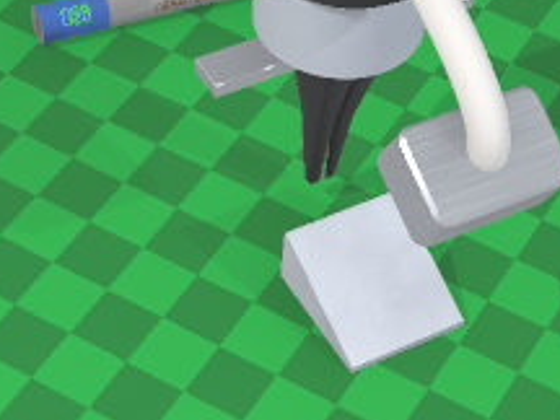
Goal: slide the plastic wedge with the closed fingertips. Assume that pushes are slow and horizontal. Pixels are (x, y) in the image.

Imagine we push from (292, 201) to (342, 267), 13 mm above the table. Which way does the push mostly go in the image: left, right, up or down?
down

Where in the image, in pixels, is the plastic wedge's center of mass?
(363, 273)

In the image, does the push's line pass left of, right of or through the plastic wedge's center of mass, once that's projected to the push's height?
Left of it

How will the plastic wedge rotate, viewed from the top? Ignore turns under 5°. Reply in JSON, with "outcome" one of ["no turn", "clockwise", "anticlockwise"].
{"outcome": "anticlockwise"}
